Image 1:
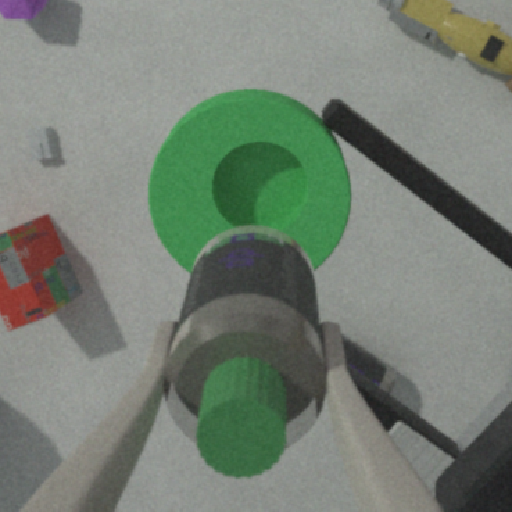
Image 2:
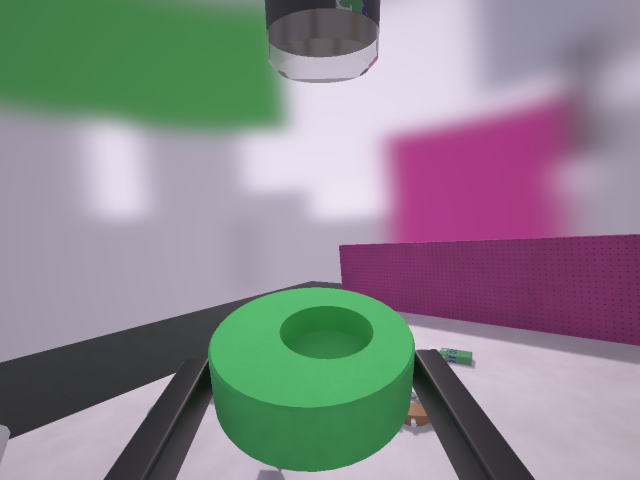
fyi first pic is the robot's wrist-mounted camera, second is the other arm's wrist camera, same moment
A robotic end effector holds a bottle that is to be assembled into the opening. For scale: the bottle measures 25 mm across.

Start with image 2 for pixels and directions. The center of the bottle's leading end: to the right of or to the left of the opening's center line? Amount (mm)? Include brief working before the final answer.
Leading end at x=323, y=70, opening at x=326, y=328
Gap along the axis ≈ 67.5 mm
Pushed straight in, it lands at x=326, y=328
Its miss has a component of 0.0 px to the right
Scale that way ≈ 3.42 px/mm
Offset = 0.0 / 3.42 = 0.0 mm
Final answer: 0.0 mm
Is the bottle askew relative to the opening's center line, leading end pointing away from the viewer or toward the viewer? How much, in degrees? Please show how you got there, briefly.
If it were straight, the bottle would be seen about 106° from end-on
It's seen about 106° from end-on
Its rear end leans 106 - 106 = 0°
Final answer: 0°
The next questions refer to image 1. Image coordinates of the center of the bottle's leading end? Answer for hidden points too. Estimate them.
x=253, y=280
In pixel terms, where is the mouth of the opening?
x=260, y=188
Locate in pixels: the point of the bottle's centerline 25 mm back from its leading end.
x=249, y=334
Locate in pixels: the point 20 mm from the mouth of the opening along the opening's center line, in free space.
x=258, y=209
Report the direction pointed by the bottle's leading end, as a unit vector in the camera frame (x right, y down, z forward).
[-0.03, -0.27, 0.96]
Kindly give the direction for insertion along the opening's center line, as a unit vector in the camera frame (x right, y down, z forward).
[-0.03, -0.27, 0.96]
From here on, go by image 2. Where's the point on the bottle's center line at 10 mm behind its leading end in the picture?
x=322, y=20
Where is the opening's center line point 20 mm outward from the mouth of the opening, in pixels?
x=325, y=263
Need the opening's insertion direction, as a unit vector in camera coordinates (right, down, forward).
[0.02, 0.97, 0.26]
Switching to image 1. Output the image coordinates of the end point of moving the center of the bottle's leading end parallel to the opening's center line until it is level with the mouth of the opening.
x=260, y=188
